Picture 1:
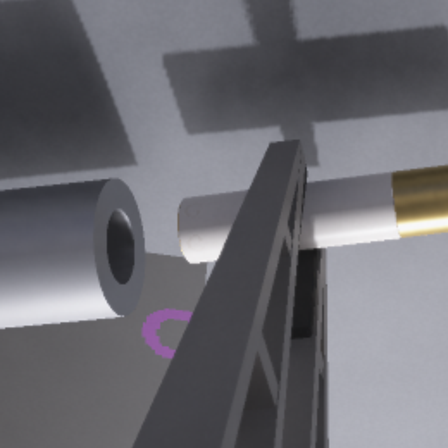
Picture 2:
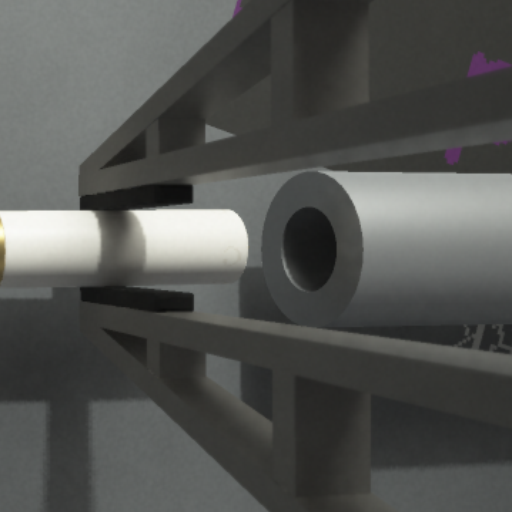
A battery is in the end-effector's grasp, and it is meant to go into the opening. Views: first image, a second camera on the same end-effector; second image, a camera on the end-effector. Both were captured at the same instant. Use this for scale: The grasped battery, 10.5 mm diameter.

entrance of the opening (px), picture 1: (121, 246)
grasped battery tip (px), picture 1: (186, 230)
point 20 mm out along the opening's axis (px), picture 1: (244, 234)
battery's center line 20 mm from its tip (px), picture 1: (309, 215)
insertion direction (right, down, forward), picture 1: [-0.99, 0.11, 0.08]
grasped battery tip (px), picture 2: (229, 246)
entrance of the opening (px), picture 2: (307, 249)
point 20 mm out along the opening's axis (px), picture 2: (173, 249)
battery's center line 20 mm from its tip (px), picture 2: (93, 248)
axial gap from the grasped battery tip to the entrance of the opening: 10.0 mm
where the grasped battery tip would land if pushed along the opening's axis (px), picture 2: (294, 246)
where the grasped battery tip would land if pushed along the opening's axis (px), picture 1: (125, 236)
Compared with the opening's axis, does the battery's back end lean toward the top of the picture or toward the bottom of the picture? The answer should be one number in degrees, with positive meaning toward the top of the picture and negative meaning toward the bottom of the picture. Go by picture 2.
-1
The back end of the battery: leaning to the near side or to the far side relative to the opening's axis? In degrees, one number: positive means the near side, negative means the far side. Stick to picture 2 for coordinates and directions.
-1
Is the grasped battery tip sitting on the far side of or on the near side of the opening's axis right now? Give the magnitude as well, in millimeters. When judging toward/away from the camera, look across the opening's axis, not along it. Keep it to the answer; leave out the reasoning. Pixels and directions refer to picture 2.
2.8 mm to the far side
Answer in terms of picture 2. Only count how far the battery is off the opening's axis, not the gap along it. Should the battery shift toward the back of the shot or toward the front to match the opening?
Toward the front
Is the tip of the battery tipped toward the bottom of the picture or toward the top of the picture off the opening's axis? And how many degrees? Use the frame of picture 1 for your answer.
1 degree down
